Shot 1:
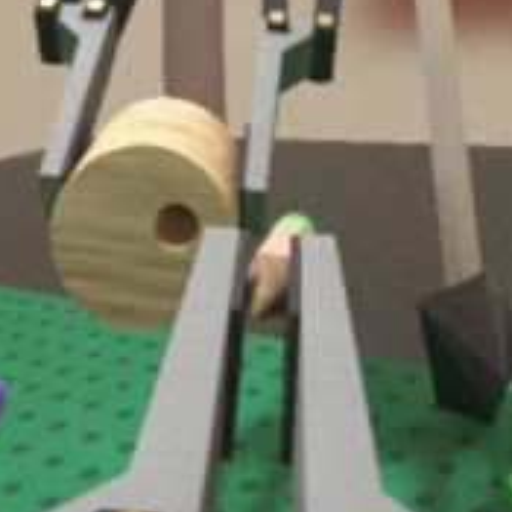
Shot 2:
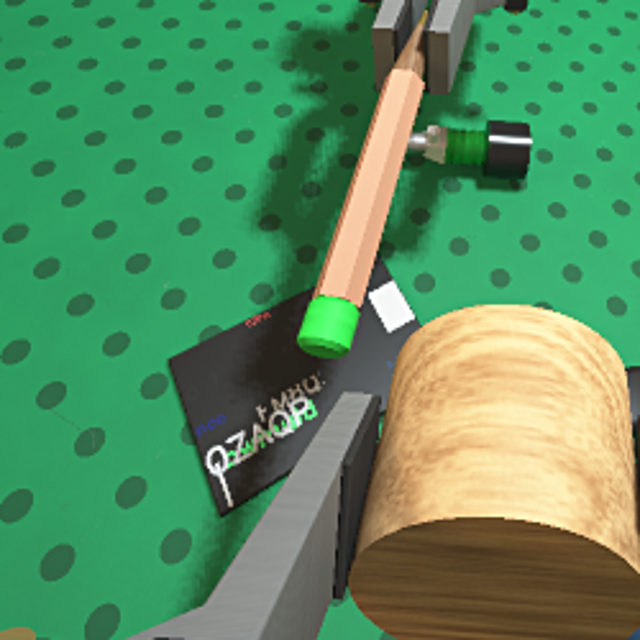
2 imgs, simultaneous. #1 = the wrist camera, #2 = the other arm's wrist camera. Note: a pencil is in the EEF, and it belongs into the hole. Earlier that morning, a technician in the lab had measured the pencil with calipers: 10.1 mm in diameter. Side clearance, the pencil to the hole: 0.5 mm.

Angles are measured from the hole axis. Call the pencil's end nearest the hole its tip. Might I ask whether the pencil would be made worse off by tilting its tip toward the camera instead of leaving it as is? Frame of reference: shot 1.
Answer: No

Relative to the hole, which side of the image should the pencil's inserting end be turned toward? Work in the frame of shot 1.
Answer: Left

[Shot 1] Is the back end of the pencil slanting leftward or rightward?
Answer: It slants leftward.
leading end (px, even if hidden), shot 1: [294, 237]
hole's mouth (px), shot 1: [176, 226]
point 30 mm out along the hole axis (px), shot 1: [153, 300]
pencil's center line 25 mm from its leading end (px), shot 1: [287, 252]
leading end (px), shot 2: [321, 351]
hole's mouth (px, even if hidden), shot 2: [467, 370]
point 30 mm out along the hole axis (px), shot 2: [482, 248]
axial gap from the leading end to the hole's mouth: 1.6 mm
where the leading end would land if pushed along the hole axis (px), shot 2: [319, 358]
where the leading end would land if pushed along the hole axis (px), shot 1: [294, 234]

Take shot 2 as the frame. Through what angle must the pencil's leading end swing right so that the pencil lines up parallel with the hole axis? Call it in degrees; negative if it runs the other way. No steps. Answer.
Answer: 1
